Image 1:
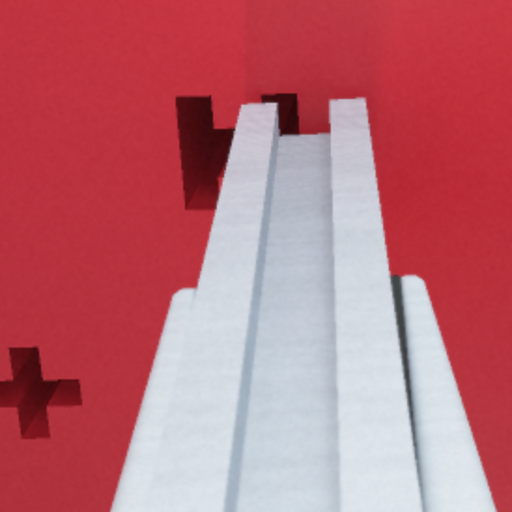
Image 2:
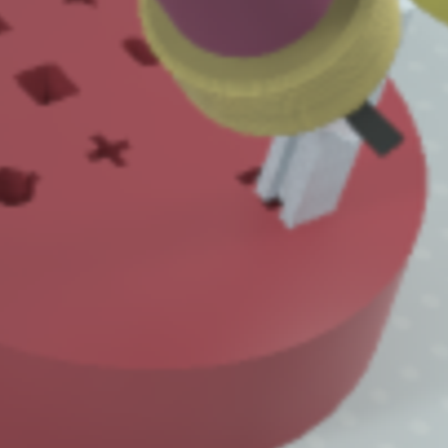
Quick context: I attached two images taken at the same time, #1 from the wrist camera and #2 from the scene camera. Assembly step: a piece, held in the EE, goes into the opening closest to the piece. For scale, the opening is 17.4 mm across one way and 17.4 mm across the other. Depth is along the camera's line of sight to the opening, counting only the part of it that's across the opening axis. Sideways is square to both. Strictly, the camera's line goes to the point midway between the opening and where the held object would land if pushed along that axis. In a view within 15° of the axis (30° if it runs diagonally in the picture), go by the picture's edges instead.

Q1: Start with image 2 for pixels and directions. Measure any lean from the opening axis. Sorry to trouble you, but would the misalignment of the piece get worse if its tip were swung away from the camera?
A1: Yes
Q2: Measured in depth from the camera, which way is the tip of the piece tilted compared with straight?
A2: Away from the camera
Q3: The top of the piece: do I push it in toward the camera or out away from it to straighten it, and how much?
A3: Out away from the camera, 4 degrees
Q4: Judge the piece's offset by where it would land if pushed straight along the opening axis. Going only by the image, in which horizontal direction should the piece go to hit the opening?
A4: Leftward
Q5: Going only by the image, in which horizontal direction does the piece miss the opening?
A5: Rightward
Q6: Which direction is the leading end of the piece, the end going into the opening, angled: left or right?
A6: left
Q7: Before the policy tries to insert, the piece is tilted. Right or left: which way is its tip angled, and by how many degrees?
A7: Left, 3 degrees
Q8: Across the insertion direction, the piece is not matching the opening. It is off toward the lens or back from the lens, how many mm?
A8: Toward the lens, 6.6 mm.
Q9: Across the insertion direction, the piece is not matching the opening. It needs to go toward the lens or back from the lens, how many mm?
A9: Back from the lens, 6.6 mm.
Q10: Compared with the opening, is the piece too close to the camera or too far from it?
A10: Too close
